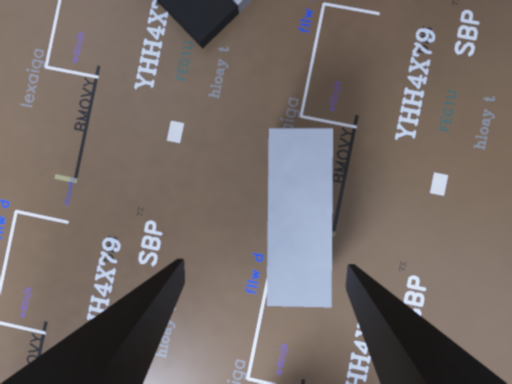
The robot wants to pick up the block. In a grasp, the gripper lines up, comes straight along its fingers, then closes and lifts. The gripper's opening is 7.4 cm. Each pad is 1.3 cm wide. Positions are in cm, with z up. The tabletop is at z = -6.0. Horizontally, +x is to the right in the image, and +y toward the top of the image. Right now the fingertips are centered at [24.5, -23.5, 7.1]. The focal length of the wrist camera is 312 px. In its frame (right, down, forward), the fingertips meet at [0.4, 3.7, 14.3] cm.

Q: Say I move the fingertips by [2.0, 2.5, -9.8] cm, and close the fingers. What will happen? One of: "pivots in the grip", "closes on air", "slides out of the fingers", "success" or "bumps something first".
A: success
